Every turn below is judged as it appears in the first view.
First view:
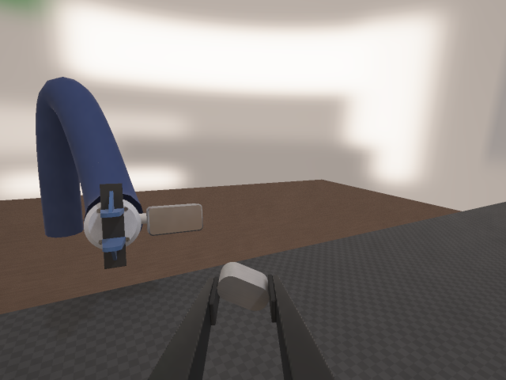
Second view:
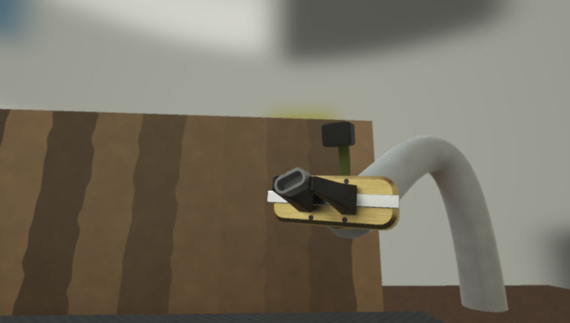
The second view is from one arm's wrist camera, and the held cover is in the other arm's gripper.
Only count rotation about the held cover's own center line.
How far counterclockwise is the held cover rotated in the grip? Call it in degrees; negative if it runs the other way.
-26
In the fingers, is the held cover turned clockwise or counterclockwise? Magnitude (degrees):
clockwise, 26°
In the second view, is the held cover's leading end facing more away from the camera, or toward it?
toward
